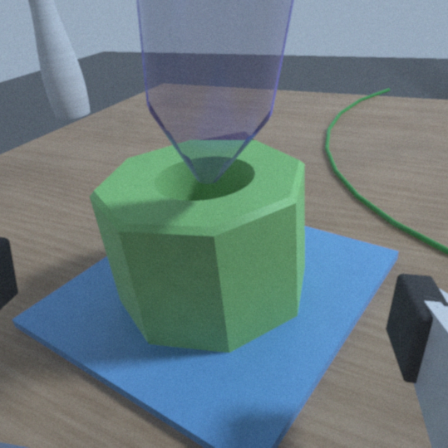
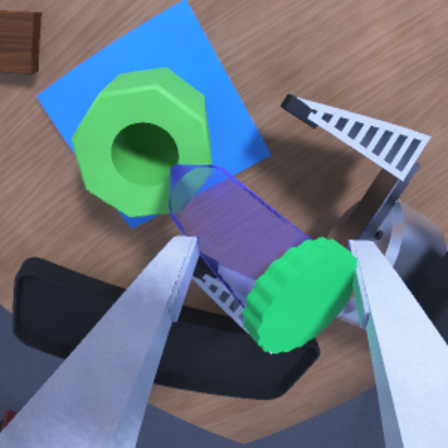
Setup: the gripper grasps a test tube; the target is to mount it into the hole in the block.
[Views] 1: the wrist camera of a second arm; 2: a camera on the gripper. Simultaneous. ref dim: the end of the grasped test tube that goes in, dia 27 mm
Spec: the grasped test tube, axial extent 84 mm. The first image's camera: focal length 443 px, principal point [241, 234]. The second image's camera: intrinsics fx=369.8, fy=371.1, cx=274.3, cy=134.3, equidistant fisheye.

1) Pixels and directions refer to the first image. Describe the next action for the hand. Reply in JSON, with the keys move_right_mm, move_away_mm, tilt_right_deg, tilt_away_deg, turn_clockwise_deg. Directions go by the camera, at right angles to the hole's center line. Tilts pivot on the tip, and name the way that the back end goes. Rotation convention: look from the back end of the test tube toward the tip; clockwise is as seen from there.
{"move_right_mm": -0.9, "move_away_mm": 15.1, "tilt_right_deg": -7, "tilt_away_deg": 25, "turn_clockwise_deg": 0}
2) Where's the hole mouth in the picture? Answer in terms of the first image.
[204, 176]
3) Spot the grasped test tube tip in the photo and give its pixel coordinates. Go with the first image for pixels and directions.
[207, 173]
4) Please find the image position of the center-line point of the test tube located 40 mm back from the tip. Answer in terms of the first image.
[213, 29]
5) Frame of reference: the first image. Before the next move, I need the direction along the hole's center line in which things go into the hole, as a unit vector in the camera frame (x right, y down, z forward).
[0.08, 0.84, 0.54]
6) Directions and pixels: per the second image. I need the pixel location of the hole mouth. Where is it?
[144, 155]
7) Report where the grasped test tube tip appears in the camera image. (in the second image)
[177, 171]
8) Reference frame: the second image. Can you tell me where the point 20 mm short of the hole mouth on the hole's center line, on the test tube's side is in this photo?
[137, 176]
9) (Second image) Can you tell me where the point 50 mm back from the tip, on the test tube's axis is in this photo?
[240, 237]
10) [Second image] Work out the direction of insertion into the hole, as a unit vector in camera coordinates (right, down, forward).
[-0.19, -0.35, 0.92]
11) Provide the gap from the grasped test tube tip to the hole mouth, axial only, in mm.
7.5 mm
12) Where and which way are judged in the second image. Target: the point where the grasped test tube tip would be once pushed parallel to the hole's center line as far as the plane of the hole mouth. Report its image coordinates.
[178, 163]
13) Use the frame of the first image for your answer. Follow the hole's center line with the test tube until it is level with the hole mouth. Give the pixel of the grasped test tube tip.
[210, 199]
